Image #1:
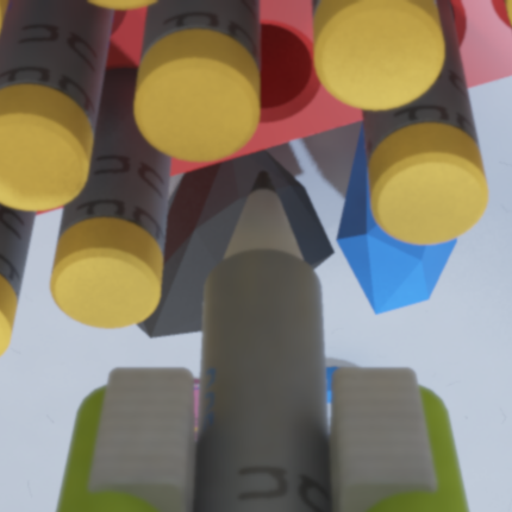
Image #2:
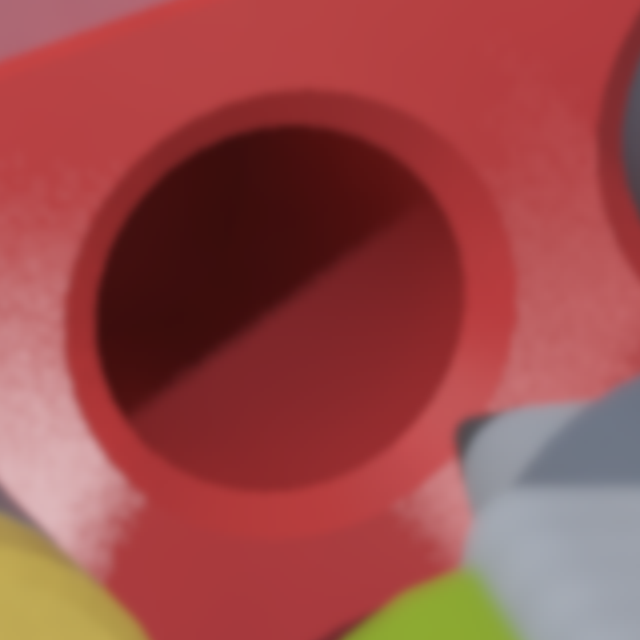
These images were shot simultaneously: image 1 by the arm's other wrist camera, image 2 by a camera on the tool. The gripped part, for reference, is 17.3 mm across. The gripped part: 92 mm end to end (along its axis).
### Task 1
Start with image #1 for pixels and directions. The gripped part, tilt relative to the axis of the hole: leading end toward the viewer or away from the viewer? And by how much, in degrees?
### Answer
0°
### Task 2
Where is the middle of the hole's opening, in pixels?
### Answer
(262, 73)
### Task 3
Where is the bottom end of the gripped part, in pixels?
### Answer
(263, 174)
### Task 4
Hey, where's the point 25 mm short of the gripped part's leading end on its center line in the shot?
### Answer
(263, 278)
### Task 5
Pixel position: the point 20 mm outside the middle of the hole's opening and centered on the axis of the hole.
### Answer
(262, 139)
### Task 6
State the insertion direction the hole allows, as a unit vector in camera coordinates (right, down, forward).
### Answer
[0.00, -0.70, 0.72]
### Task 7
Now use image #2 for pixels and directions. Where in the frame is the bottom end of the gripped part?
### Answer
(473, 435)
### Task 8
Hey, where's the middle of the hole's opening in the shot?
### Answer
(289, 317)
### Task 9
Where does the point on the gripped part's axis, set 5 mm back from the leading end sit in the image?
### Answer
(512, 460)
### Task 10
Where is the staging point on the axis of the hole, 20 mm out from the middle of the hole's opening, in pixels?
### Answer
(411, 395)
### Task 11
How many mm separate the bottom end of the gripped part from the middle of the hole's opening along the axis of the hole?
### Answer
29.5 mm
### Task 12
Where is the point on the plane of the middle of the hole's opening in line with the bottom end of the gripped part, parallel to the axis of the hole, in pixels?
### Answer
(285, 314)
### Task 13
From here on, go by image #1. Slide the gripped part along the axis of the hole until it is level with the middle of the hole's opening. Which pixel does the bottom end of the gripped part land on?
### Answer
(263, 73)
